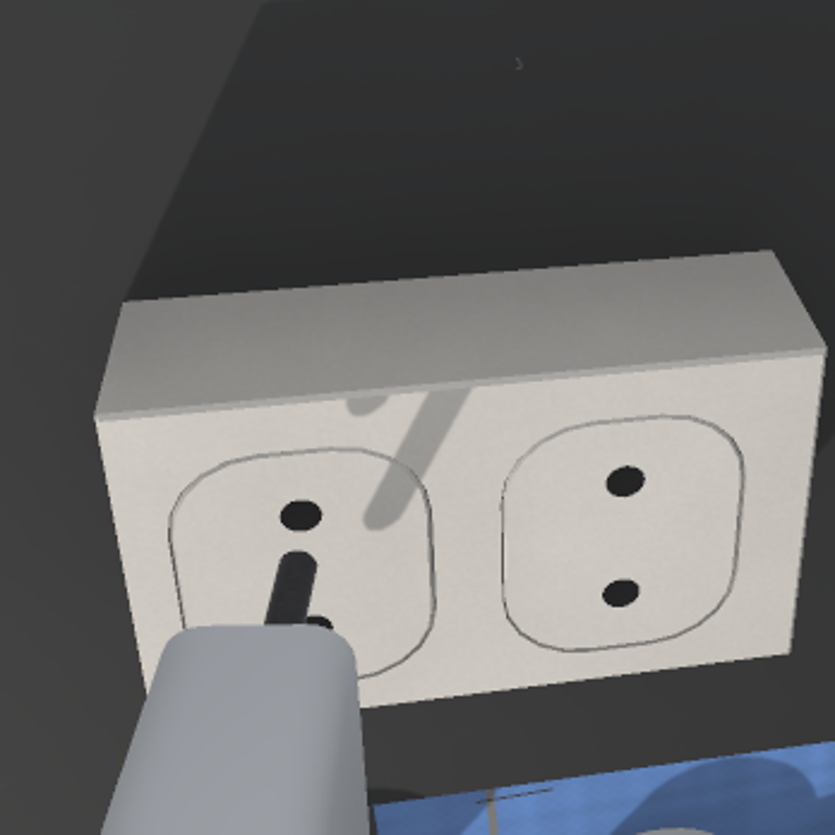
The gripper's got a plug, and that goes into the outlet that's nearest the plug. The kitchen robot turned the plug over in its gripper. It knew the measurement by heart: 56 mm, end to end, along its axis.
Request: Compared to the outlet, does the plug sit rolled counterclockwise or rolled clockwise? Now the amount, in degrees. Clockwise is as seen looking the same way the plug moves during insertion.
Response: 0°
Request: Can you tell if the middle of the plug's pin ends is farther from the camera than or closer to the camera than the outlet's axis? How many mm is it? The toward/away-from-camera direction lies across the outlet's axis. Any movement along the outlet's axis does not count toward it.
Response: 1 mm closer
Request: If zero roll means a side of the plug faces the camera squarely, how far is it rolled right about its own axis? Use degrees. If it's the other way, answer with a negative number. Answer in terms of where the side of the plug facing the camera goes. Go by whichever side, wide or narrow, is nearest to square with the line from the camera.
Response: -13
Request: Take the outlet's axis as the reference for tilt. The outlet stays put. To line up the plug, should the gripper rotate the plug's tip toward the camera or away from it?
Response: Rotate the tip 2° toward the camera.
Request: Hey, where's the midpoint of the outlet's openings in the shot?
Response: (307, 574)
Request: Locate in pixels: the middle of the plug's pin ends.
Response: (305, 625)
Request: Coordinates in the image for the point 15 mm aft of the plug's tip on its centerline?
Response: (282, 731)
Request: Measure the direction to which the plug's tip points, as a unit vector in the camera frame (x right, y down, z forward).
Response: [-0.02, -0.40, 0.92]
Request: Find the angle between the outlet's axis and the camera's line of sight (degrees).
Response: 45
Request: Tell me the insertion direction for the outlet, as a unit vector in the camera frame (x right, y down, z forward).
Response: [-0.16, -0.43, 0.89]
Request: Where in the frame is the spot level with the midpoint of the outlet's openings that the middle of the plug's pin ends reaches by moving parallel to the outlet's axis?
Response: (306, 568)
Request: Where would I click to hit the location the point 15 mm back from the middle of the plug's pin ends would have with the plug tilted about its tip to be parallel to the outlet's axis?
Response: (302, 735)
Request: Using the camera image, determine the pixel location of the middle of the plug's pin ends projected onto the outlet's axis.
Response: (305, 631)
